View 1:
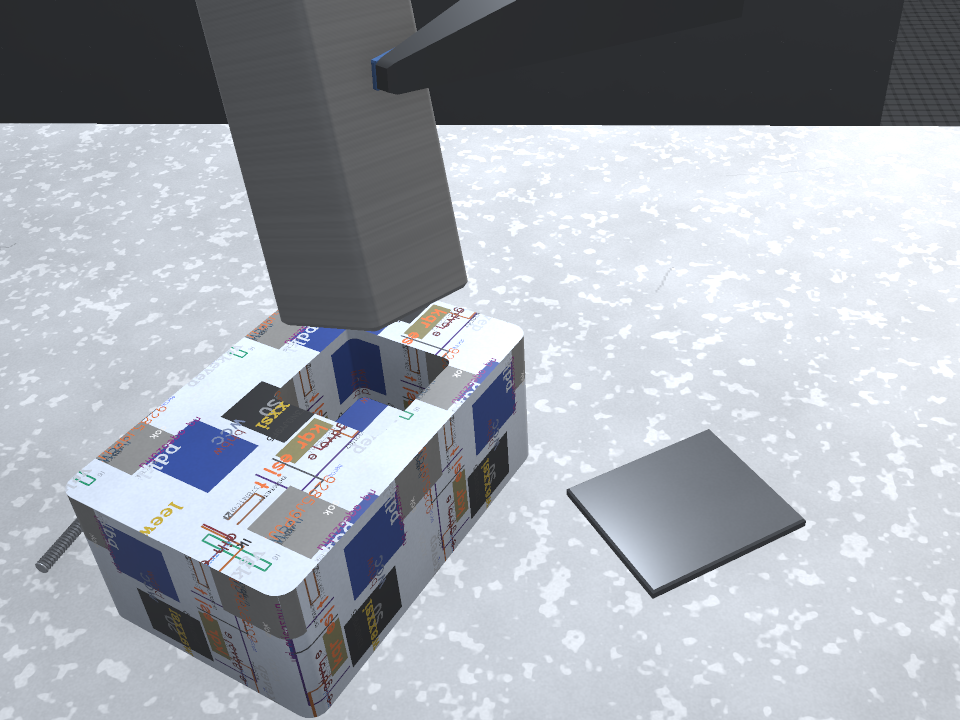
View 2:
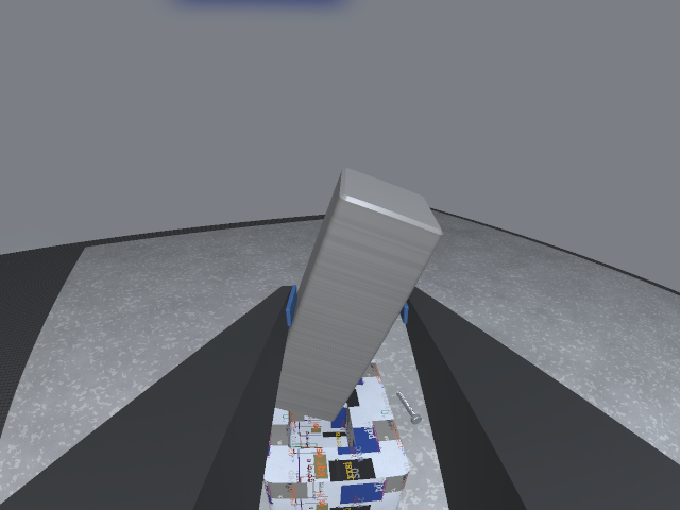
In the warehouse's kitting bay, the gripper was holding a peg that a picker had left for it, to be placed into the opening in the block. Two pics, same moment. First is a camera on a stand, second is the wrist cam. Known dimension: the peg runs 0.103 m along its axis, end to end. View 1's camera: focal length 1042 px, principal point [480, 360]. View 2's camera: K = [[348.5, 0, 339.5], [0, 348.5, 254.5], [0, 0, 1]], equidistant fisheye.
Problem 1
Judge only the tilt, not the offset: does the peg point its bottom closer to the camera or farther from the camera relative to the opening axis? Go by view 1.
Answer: closer
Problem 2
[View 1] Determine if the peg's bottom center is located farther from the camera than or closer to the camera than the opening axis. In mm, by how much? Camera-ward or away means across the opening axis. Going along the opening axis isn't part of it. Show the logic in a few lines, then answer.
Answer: View 1: bottom at [375, 305], opening at [362, 378]
View 2: bottom at [302, 387], opening at [320, 424]
Let g be the gap along the axis, d the offset away from view 1's camera, and s the offset to the right in view 1
s ≈ 6.1 mm
In view 1 it looks 16.8 mm out along the axis: 0.78 g + 0.62 d - 0.01 s = 16.8
In view 2 it looks 18.2 mm out along the axis: 0.69 g - 0.51 d - 0.51 s = 18.2
Solving: g = 26.4 mm, d = -6.0 mm
Answer: closer, 6.0 mm
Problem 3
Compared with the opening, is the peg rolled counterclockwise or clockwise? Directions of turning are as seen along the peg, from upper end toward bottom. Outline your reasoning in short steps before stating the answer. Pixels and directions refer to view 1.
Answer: Across its bottom, its midline runs from [329, 328] to [419, 284]
Matched to the opening, that would run from [333, 328] to [414, 284]
So it's rolled about 6° clockwise
Answer: clockwise
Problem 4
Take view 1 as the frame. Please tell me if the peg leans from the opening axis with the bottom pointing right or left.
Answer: right
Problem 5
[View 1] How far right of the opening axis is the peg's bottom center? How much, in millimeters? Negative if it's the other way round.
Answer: 6.1
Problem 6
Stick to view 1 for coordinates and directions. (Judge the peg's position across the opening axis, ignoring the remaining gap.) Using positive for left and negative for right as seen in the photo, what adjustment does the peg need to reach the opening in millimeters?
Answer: +6.1 mm
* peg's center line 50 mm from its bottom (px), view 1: [326, 96]
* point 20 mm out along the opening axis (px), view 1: [352, 316]
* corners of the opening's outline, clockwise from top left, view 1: [270, 396], [349, 326], [452, 360], [377, 438]
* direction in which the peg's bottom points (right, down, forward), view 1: [0.19, 0.93, 0.32]
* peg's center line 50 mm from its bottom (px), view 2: [336, 314]
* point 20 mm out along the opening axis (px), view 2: [320, 397]
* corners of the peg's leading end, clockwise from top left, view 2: [277, 356], [334, 372], [331, 421], [266, 404]
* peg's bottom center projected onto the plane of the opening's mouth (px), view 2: [304, 424]
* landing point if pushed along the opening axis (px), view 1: [388, 389]
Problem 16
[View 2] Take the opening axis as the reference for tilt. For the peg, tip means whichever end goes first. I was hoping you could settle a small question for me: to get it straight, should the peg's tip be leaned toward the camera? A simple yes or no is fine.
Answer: Yes
